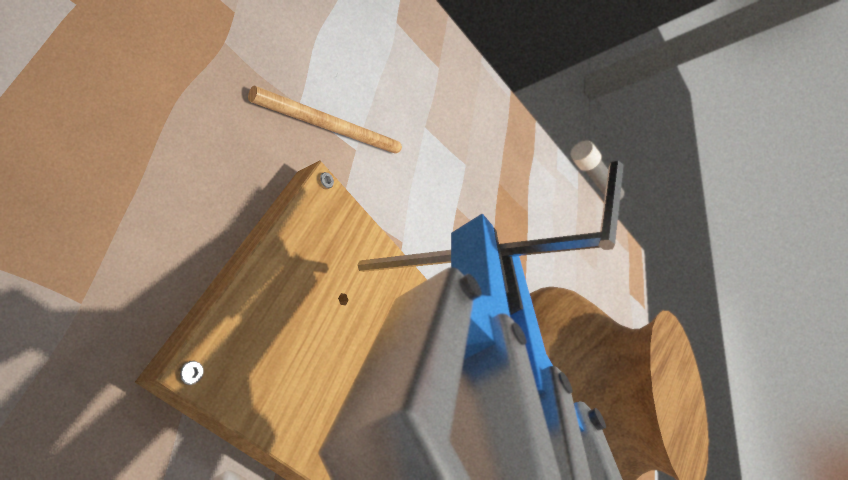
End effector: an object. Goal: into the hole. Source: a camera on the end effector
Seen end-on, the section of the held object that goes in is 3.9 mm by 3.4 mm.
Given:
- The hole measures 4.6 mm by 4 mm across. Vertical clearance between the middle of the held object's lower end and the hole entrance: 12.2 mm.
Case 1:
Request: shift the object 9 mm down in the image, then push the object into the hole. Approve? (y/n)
No. Tilt the object's tail end 6 degrees up in the image and 5 degrees closer to the camera, pivoting on its tip. Then make that move, and guide it straight in.
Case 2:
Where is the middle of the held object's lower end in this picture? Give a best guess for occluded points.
(360, 266)
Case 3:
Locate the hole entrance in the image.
(343, 299)
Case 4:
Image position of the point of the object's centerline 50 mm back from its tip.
(503, 250)
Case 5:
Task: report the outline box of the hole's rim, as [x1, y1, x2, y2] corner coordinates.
[338, 293, 348, 305]
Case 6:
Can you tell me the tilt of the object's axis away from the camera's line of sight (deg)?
49 degrees
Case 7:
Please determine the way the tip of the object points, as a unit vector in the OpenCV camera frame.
[-0.83, 0.11, 0.55]
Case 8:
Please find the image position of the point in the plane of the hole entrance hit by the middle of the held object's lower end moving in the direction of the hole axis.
(336, 272)
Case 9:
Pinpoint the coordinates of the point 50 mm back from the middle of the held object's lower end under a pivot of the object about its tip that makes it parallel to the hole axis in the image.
(491, 232)
